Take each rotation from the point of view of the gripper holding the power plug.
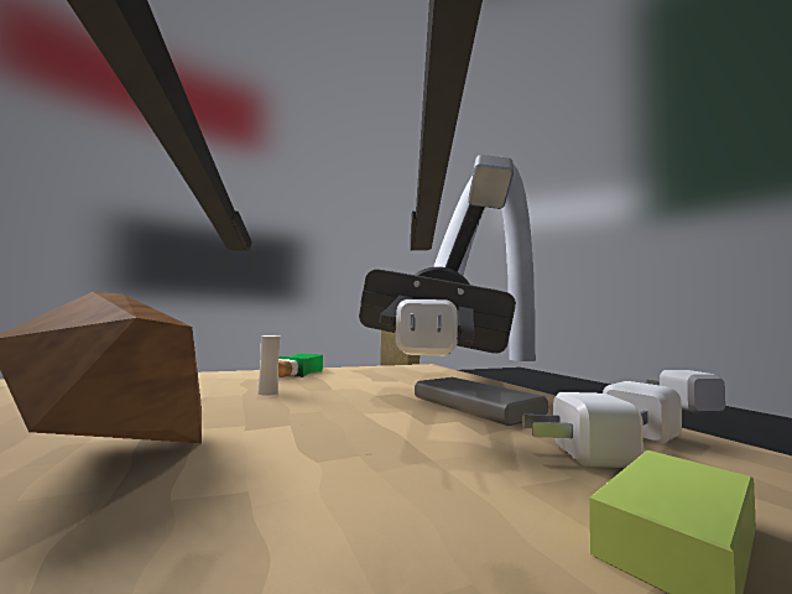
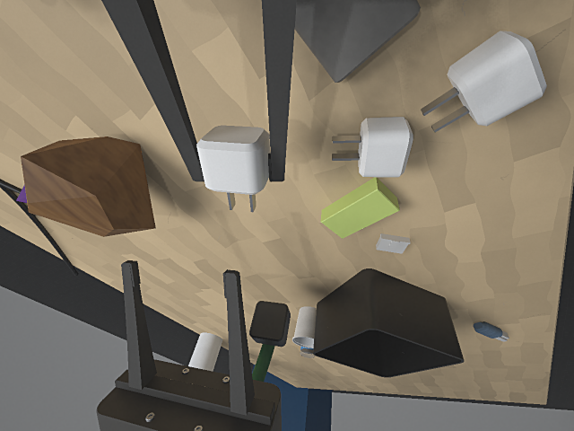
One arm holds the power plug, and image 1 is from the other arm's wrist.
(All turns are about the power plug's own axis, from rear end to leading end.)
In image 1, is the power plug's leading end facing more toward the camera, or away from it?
toward
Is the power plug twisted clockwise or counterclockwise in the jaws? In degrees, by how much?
10 degrees clockwise
